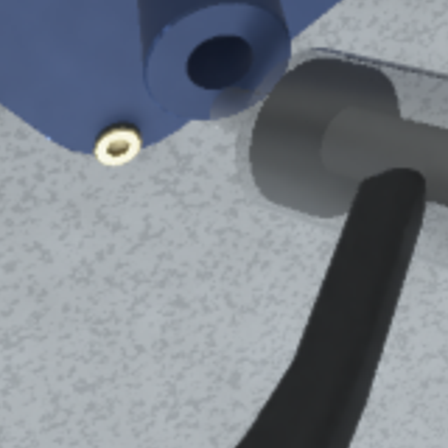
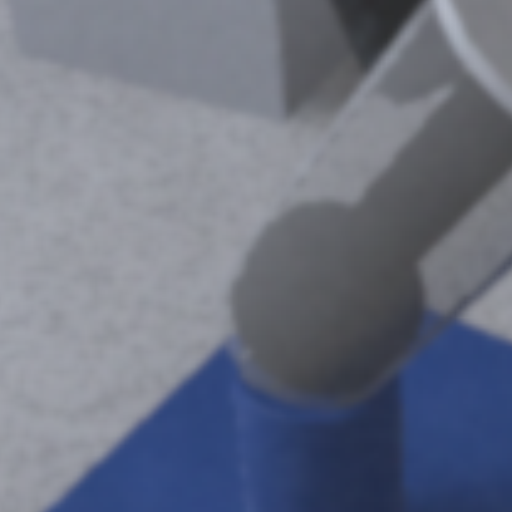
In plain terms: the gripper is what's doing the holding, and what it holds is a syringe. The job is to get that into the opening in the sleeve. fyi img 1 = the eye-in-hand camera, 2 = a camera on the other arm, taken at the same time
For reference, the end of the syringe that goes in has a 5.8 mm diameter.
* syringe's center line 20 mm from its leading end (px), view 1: x=343, y=139
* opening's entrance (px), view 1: x=220, y=62
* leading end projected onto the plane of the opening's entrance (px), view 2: x=263, y=379
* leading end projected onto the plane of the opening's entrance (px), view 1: x=225, y=100

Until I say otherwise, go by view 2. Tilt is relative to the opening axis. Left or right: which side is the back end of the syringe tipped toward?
Right

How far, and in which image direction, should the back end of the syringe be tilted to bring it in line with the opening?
21° to the left

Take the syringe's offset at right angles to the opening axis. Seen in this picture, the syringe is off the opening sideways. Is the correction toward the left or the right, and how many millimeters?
Toward the right, 5 mm

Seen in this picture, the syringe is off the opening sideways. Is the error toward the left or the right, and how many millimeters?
Toward the left, 5 mm
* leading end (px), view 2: x=262, y=368
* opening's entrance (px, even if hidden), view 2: x=316, y=361

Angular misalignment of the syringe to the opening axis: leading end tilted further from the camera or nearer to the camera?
further

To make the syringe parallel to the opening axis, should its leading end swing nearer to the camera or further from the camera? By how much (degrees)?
28 degrees nearer
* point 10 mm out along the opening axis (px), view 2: x=310, y=282
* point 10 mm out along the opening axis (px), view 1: x=229, y=112

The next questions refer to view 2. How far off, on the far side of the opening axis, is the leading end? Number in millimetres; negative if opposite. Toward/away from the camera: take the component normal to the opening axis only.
-2
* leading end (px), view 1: x=227, y=107
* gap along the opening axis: 1 mm
